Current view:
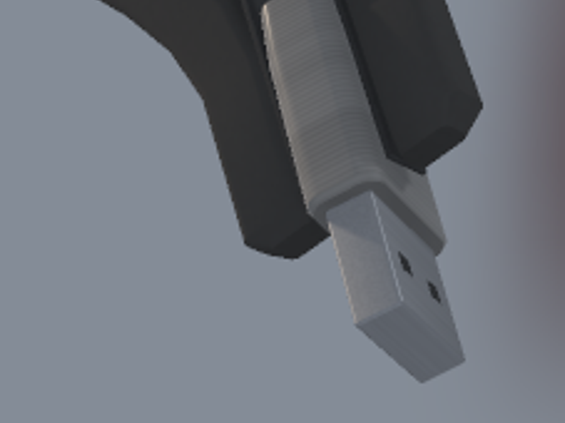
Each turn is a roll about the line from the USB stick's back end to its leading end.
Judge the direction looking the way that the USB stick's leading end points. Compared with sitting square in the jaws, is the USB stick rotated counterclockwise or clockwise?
Counterclockwise
